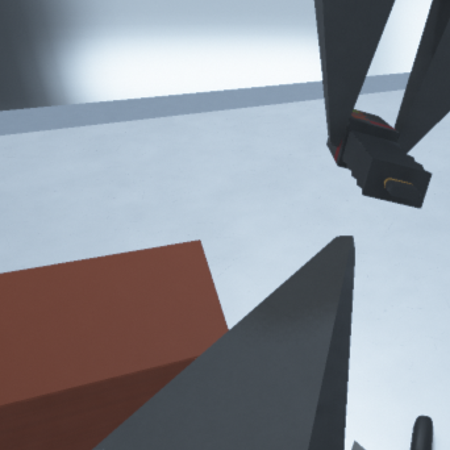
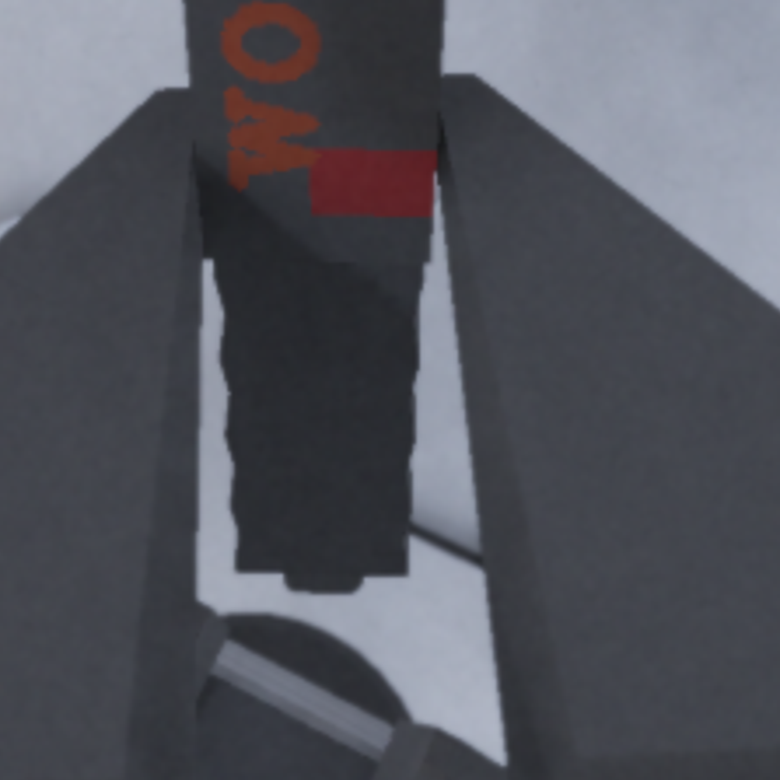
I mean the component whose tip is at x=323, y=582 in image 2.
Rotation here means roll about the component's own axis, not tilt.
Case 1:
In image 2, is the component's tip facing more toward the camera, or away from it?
away
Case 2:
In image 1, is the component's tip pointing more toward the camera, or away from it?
toward
